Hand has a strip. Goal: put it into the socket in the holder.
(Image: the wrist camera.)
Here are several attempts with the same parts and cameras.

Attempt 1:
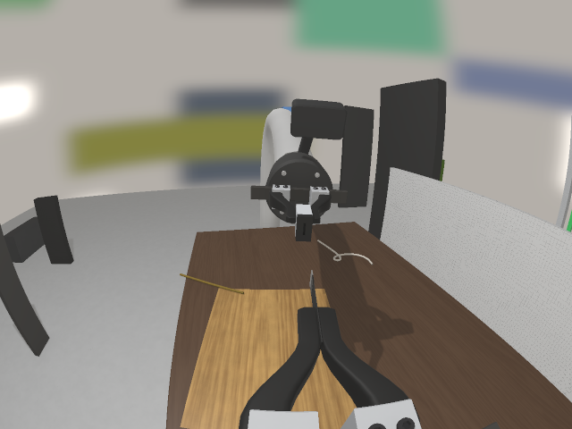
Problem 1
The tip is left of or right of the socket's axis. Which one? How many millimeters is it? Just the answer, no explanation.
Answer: 0 mm
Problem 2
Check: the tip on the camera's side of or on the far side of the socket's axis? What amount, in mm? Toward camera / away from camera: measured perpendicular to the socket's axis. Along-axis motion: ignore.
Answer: 0 mm
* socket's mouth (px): (304, 229)
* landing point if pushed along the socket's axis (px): (304, 229)

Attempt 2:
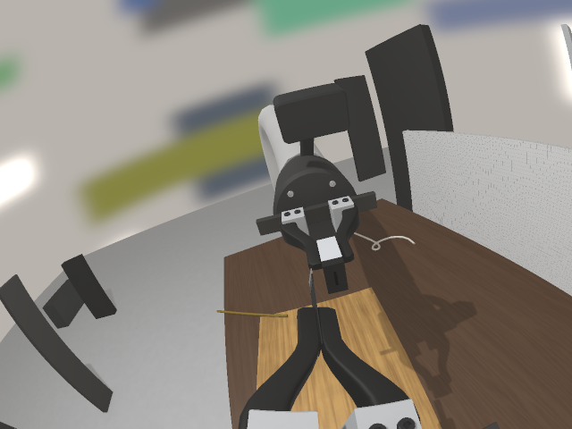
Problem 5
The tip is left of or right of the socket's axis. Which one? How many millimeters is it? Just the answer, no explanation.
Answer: left, 13 mm
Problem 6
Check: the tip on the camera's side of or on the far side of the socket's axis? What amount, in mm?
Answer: camera's side, 7 mm
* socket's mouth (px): (336, 278)
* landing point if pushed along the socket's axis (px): (310, 274)

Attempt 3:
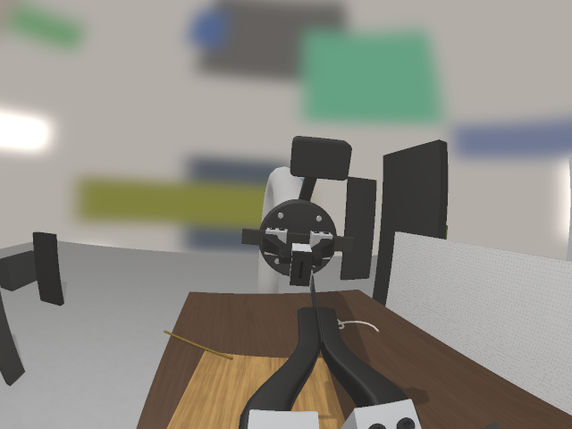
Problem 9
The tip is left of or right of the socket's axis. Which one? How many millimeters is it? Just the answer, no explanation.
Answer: right, 5 mm
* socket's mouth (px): (301, 269)
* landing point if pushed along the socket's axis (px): (309, 269)

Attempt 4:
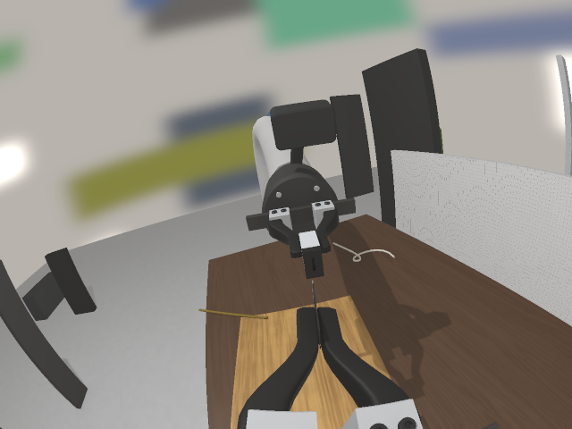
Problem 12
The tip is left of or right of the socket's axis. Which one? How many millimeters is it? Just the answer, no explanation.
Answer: left, 3 mm
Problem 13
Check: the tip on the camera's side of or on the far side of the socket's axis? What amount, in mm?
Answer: camera's side, 1 mm
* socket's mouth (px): (313, 264)
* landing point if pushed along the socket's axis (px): (308, 264)

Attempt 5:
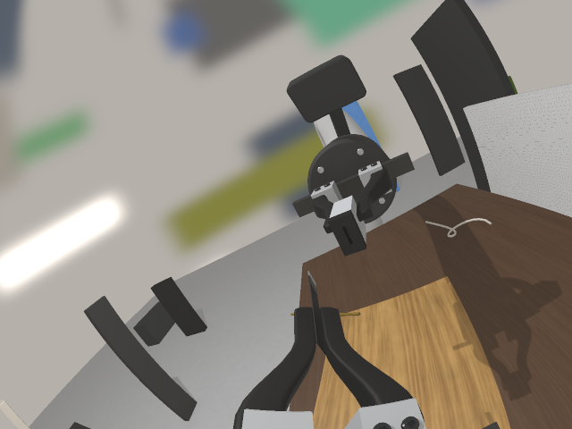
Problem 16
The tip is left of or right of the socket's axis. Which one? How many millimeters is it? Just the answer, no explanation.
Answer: left, 12 mm
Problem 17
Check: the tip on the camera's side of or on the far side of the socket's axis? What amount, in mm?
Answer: far side, 26 mm
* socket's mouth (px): (347, 235)
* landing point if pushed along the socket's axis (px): (312, 274)

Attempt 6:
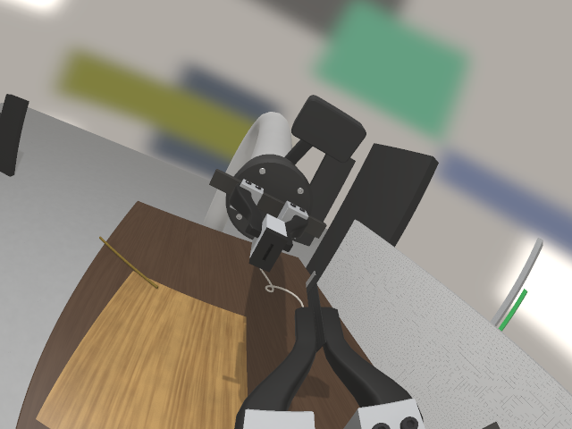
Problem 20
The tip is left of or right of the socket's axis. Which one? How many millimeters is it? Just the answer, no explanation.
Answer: right, 19 mm
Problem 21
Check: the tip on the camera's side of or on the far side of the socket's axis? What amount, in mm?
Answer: far side, 17 mm
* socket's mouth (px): (268, 252)
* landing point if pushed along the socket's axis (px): (310, 276)

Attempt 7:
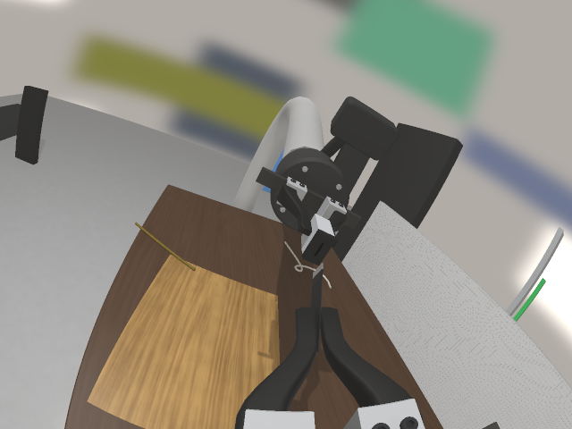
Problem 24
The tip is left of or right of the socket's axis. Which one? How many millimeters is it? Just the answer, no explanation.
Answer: left, 2 mm
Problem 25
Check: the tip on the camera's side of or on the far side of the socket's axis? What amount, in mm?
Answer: camera's side, 3 mm
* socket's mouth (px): (319, 249)
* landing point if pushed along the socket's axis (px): (314, 246)

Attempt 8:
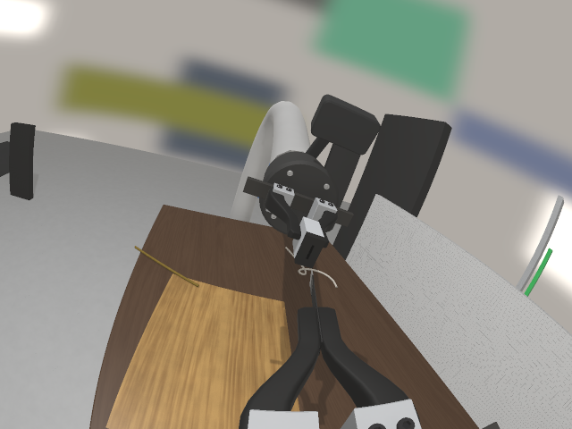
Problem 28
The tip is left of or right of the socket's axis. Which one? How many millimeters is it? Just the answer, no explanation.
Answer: left, 2 mm
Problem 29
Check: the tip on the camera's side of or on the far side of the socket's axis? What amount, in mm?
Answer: far side, 3 mm
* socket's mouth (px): (310, 252)
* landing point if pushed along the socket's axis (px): (307, 257)
